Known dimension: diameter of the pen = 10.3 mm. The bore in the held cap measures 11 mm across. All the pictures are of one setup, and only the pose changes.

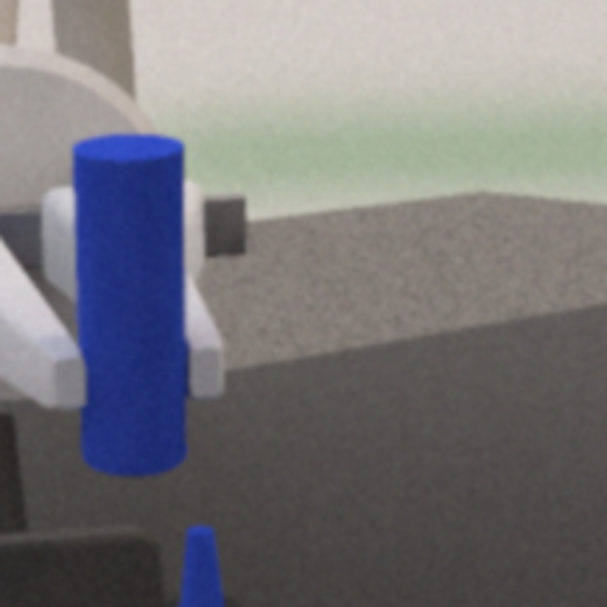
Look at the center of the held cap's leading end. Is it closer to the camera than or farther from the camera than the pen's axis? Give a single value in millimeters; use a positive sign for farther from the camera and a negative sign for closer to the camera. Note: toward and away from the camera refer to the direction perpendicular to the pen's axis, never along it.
+11.5
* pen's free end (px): [200, 530]

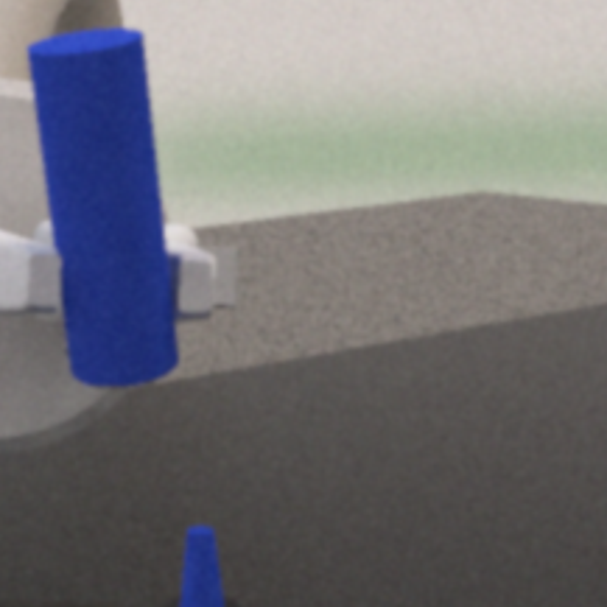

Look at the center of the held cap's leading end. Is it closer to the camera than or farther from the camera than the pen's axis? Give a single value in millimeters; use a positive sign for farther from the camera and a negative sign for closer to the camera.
+5.9
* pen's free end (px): [200, 530]

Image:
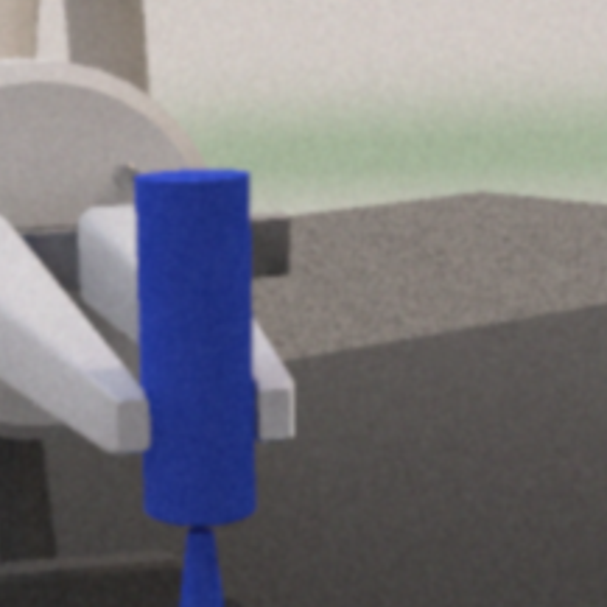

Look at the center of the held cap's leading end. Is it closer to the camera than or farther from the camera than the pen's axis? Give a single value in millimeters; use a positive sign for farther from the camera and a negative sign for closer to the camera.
0.0
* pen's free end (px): [200, 530]

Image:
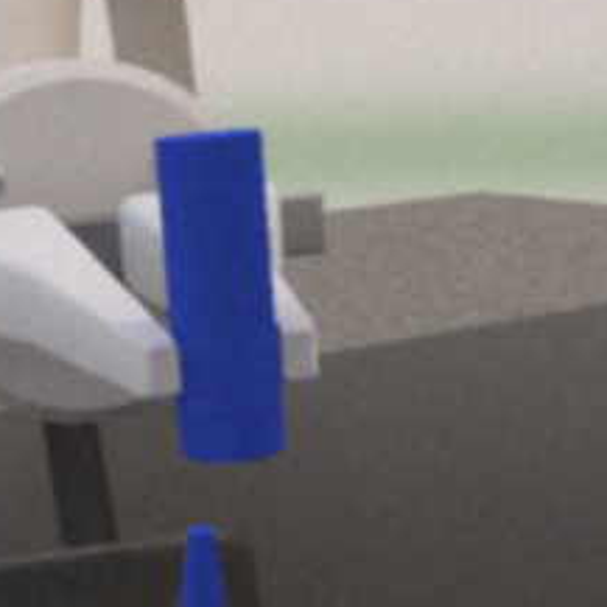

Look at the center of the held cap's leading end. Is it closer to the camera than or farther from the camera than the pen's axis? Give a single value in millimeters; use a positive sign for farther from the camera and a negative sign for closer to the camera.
+13.3
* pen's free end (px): [200, 530]

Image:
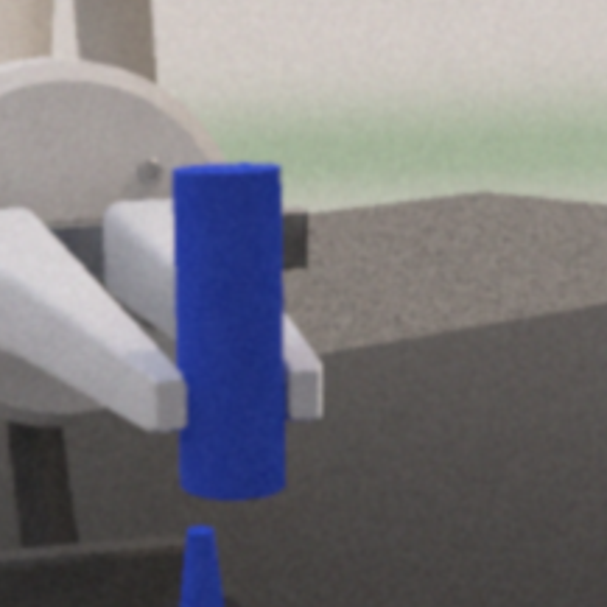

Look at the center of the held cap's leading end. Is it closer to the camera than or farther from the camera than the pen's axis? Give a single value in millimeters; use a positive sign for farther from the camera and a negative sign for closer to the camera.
+11.0
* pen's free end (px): [200, 530]

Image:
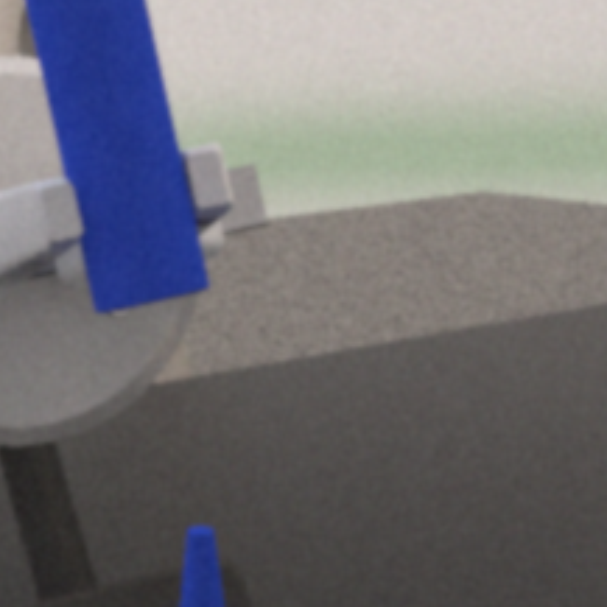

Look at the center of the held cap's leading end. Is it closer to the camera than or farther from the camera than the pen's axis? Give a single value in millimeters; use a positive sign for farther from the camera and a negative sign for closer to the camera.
-5.9
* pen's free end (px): [200, 530]

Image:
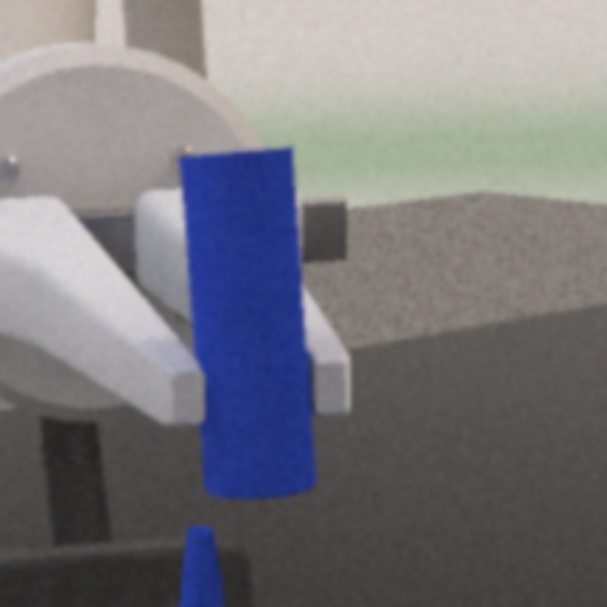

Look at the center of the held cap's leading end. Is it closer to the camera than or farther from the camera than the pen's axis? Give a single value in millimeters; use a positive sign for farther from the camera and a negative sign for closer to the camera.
+1.6
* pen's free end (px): [200, 530]

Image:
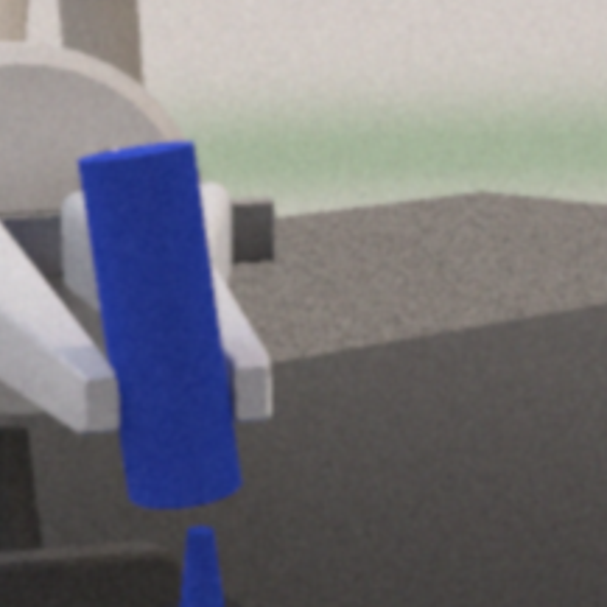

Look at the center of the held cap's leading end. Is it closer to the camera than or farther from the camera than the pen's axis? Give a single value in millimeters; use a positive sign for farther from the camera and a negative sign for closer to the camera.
-4.0
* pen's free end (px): [200, 530]
